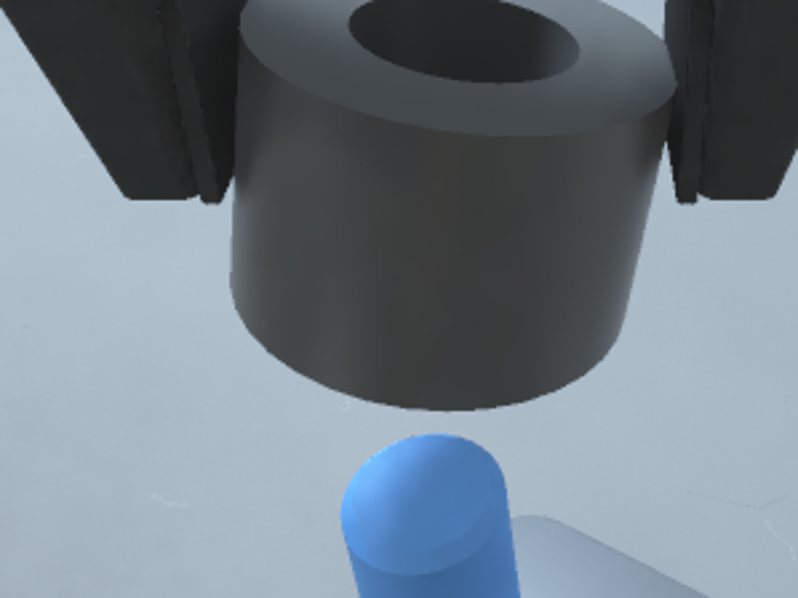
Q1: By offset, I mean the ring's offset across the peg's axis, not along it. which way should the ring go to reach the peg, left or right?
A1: left
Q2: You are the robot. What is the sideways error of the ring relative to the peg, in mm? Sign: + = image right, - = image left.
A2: +4 mm
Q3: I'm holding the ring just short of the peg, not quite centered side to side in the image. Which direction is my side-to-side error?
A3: Rightward.
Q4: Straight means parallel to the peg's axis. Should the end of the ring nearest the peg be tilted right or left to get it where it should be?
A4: right
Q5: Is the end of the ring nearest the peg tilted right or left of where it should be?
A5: left
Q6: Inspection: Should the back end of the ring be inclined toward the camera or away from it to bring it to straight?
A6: The back end should be inclined 2° toward the camera.
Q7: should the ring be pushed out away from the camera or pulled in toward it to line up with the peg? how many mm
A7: pulled in toward the camera, 4 mm
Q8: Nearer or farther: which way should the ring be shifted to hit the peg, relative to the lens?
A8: Nearer
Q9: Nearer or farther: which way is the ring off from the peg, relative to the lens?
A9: Farther
